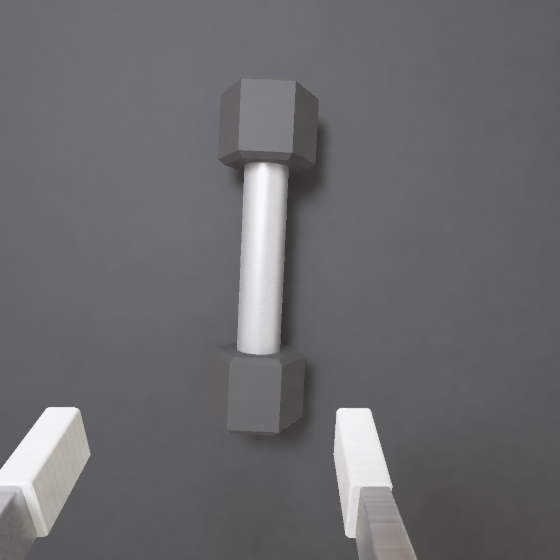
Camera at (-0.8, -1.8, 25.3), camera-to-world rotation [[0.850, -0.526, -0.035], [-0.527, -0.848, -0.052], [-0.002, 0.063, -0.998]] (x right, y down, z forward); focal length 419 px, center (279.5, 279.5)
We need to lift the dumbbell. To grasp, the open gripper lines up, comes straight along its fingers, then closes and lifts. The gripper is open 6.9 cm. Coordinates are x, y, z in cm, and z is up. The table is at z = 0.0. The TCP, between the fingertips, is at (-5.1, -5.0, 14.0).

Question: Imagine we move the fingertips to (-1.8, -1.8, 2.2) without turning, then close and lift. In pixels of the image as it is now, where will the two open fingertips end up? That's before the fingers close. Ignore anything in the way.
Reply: (203, 262) and (328, 262)

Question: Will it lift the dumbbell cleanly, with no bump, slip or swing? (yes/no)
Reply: yes
